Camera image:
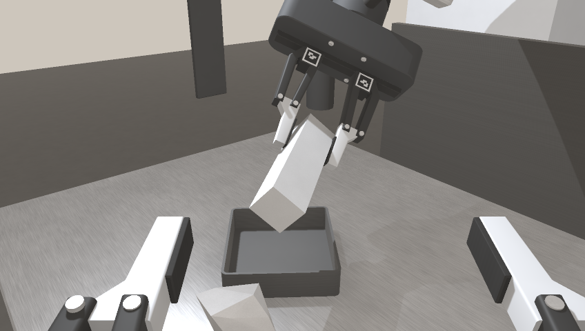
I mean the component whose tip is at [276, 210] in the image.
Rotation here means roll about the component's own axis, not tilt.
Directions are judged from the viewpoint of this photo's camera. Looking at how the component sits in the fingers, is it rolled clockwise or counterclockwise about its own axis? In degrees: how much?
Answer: clockwise, 15°
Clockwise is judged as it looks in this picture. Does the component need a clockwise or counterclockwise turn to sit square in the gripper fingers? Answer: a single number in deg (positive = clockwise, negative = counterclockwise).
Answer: -15
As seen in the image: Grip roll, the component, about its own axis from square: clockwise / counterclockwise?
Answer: clockwise
